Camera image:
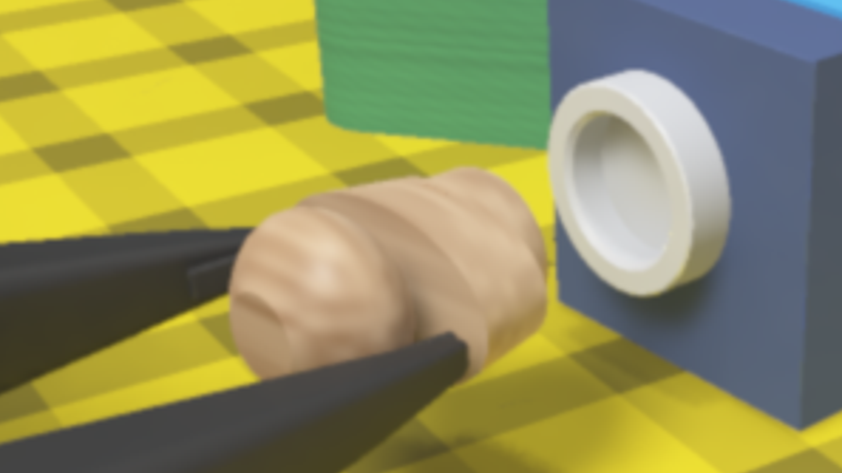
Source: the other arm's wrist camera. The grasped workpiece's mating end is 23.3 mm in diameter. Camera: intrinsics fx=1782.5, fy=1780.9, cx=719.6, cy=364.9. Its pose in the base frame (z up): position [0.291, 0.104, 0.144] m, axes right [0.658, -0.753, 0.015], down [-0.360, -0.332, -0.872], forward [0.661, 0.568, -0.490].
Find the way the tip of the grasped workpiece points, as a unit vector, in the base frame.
[1.00, 0.02, -0.03]
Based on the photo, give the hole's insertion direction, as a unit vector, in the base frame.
[1.00, -0.09, 0.00]
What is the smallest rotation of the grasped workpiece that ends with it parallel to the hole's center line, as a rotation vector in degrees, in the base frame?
[0, -2, -6]
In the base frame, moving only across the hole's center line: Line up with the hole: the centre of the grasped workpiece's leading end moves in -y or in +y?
+y
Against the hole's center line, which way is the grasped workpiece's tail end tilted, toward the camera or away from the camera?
Toward
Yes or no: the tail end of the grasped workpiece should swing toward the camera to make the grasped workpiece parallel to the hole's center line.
No
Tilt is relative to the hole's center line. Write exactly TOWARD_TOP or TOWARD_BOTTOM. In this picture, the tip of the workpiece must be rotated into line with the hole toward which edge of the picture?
TOWARD_BOTTOM
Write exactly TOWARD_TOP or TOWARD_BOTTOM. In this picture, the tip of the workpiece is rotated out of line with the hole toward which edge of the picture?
TOWARD_TOP
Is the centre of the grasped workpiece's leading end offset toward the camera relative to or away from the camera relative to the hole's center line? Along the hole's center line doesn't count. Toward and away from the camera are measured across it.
Toward
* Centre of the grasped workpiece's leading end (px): (491, 246)
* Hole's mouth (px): (615, 191)
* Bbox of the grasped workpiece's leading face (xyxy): [437, 169, 547, 321]
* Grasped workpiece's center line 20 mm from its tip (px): (379, 290)
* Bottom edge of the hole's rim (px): (641, 263)
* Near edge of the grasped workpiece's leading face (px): (539, 228)
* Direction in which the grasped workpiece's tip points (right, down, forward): [0.64, -0.34, 0.69]
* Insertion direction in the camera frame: [0.73, -0.33, 0.61]
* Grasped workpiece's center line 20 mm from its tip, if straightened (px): (369, 289)
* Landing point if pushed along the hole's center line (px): (657, 187)
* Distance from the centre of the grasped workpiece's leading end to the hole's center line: 10.3 mm
